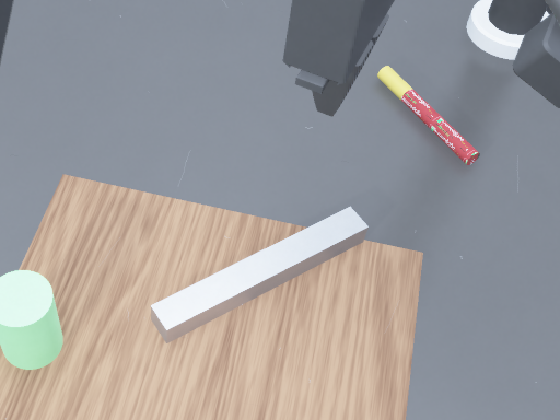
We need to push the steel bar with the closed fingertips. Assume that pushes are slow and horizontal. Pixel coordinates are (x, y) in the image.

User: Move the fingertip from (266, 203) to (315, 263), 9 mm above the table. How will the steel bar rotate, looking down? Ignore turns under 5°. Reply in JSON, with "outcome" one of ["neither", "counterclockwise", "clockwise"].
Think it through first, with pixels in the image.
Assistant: In the image, it goes mostly down.
The center of mass is at (262, 272).
The push's line passes right of the center of mass.
Pushing down, right of the center of mass, turns it clockwise.
Answer: {"outcome": "clockwise"}
